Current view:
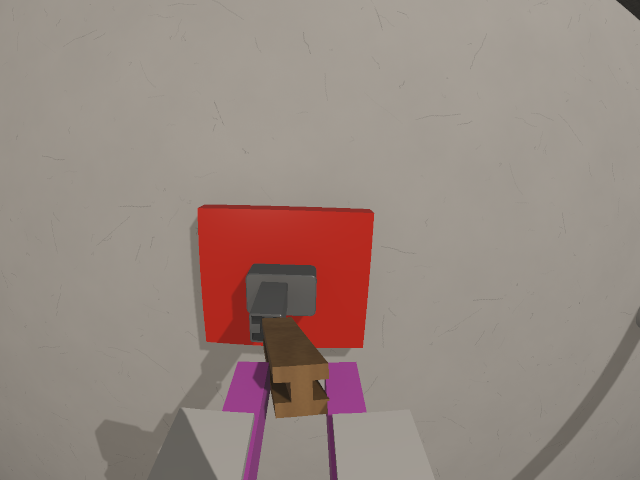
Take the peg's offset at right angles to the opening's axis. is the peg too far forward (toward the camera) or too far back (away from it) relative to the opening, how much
too far forward, 5.2 mm
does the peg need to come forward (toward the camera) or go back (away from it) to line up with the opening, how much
back, 5.2 mm
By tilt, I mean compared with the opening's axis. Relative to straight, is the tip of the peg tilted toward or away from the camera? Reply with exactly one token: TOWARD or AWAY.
AWAY
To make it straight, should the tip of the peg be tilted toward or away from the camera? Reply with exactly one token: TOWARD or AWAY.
TOWARD
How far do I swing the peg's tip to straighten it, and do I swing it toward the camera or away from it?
20°, toward the camera
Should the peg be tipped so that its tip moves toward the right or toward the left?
Its tip should move toward the right.
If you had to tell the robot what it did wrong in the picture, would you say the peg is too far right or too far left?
I'd say it's too far right.
